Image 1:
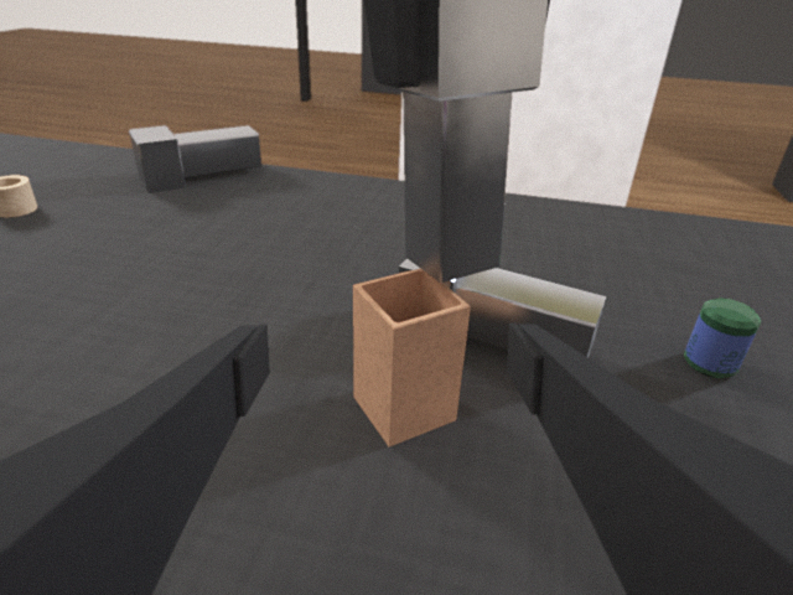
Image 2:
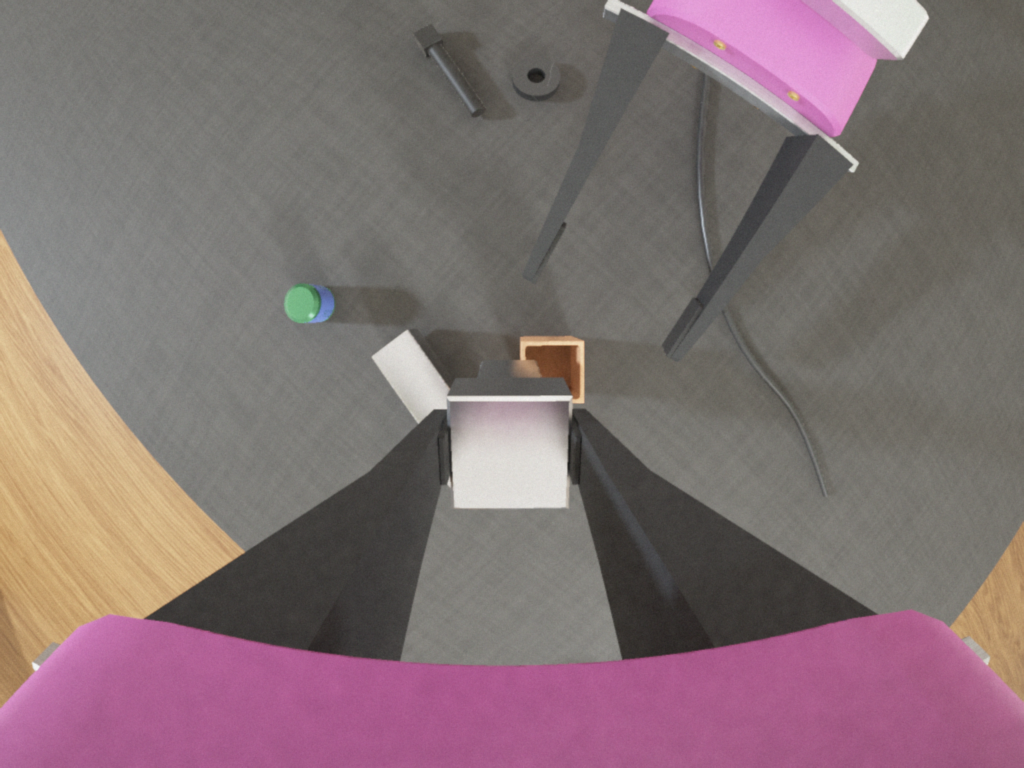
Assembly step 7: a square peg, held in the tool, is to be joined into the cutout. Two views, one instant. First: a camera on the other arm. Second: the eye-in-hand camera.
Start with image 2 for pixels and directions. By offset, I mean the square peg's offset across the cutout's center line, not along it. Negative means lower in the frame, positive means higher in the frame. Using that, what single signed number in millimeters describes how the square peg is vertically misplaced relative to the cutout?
-6 mm
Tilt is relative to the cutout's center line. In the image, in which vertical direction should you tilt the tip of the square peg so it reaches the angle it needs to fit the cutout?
Down
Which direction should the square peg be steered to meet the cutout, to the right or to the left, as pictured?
It should be steered to the right.
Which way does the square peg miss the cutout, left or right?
left
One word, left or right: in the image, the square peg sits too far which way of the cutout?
left
